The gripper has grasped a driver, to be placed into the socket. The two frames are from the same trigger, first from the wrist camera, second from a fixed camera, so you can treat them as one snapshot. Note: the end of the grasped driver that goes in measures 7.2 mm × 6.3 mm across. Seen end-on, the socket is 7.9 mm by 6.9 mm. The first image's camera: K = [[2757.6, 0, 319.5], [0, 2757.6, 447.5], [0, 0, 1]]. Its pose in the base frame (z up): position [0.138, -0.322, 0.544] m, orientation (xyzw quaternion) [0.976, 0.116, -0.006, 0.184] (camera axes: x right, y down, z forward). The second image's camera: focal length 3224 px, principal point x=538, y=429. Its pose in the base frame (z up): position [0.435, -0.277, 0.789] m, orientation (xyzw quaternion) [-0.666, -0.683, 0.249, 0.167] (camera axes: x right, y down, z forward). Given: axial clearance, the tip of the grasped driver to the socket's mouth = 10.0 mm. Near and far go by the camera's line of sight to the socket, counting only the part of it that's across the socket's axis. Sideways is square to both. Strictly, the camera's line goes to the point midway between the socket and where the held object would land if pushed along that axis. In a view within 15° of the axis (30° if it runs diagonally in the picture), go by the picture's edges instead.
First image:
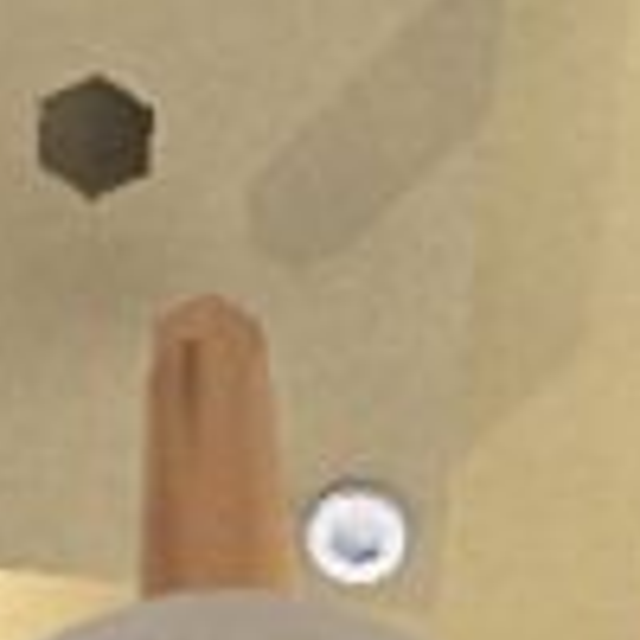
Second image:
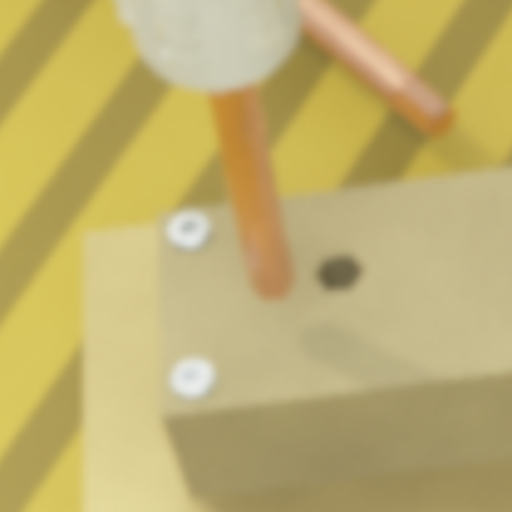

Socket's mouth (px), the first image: x=94, y=137
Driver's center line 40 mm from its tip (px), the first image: x=217, y=596
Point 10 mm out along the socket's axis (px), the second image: x=329, y=234
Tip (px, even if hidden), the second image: x=272, y=284
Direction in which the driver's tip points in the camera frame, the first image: [-0.05, -0.31, 0.95]
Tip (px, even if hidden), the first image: x=207, y=348
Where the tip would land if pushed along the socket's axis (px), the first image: x=222, y=296

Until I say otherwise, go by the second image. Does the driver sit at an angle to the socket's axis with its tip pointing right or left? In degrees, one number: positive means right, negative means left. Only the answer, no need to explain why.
-2

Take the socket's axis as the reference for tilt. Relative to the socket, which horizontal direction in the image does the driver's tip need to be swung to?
Right
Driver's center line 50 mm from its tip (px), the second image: x=234, y=101
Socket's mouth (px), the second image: x=339, y=272
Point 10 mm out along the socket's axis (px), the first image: x=72, y=181

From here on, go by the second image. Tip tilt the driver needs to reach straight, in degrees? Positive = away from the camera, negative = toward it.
-6°

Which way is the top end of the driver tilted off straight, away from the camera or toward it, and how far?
Toward the camera, 6 degrees

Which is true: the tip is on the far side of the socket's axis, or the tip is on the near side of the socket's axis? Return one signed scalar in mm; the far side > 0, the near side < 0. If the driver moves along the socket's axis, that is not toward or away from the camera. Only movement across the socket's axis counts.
-6.8

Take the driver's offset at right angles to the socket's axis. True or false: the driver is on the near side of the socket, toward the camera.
True
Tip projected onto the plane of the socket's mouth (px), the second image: x=283, y=322

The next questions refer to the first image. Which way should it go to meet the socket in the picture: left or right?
Left

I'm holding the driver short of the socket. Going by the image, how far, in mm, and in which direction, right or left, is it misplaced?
10.8 mm, right
